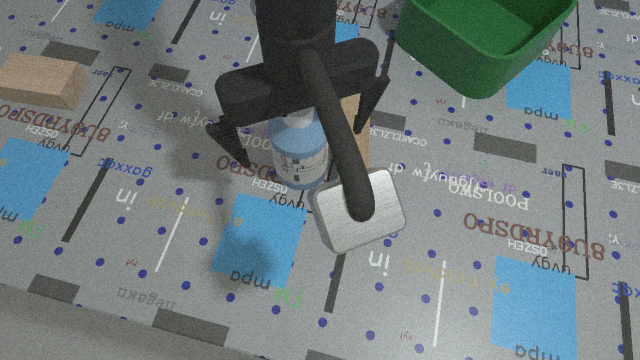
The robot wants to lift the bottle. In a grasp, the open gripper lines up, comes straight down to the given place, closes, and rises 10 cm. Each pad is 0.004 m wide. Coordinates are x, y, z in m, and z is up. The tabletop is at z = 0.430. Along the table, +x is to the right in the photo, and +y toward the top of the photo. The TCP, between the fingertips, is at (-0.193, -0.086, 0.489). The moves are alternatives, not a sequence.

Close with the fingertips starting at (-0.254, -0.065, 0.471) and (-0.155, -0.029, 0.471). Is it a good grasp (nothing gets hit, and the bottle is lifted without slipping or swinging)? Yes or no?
No

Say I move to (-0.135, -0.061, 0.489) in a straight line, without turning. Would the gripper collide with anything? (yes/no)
yes

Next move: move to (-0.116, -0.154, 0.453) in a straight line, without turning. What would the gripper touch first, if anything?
Nothing

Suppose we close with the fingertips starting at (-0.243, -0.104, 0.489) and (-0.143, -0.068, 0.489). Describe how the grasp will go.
It's held firmly, and lifts cleanly.

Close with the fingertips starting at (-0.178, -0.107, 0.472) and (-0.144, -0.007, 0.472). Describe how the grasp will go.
A finger catches its edge, and pushes it aside.

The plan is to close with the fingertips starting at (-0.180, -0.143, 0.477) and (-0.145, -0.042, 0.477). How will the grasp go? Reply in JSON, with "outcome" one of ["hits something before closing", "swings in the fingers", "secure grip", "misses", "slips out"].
{"outcome": "misses"}

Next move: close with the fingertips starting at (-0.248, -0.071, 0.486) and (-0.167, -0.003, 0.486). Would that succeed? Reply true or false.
false

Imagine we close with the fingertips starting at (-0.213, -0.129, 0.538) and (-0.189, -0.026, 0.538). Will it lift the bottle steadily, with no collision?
Yes

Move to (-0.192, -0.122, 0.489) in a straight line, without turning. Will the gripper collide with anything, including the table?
No.

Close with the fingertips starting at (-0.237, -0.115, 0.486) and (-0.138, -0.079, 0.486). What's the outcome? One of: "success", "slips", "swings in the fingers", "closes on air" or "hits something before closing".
slips
